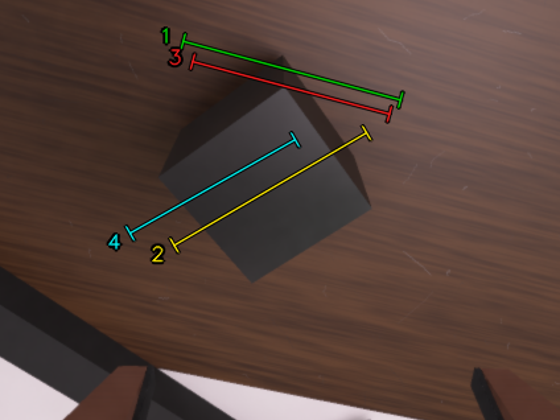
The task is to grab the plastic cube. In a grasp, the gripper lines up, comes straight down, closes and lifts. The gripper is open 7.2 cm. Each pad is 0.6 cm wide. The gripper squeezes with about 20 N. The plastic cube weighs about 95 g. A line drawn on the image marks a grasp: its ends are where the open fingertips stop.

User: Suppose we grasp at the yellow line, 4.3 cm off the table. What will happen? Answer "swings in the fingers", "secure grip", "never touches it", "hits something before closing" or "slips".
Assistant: secure grip
